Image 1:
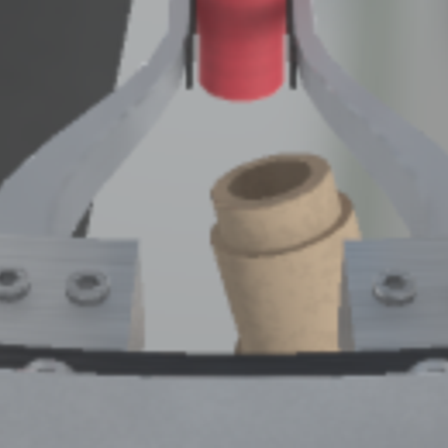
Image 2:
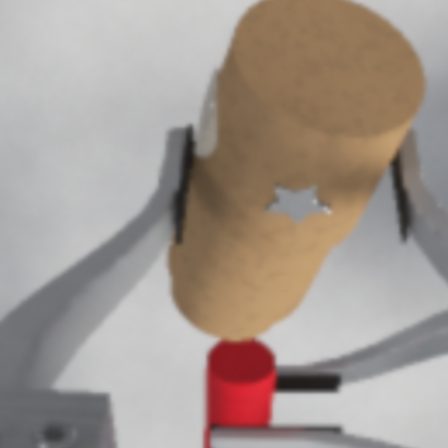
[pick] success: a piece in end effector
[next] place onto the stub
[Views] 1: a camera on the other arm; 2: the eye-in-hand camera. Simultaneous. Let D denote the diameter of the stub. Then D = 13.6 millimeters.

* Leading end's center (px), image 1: (269, 179)
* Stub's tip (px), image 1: (241, 78)
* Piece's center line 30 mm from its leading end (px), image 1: (308, 320)
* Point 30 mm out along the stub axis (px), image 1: (241, 222)
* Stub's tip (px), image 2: (241, 360)
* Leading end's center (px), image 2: (226, 291)
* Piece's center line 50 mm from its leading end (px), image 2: (306, 115)
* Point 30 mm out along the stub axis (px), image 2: (247, 246)
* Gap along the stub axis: 23 mm
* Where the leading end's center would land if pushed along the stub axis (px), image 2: (223, 376)
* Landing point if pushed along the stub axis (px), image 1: (271, 67)
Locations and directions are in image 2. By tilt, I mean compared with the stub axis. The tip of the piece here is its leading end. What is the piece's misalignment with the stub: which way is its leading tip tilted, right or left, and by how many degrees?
Left, 12 degrees
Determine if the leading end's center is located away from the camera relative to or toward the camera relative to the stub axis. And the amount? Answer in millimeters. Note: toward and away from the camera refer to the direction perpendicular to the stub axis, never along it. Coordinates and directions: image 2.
Toward, 5 mm
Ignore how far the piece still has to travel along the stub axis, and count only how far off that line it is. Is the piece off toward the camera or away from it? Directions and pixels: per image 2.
toward
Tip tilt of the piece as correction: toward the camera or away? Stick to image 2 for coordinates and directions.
As correction, the tip should be tilted 14° toward the camera.
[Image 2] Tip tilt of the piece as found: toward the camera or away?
As found, the tip is tilted 14° away from the camera.
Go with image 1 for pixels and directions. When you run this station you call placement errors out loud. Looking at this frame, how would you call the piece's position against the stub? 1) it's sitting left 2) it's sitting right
2
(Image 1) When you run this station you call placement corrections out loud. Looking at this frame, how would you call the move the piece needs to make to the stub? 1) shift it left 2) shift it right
1
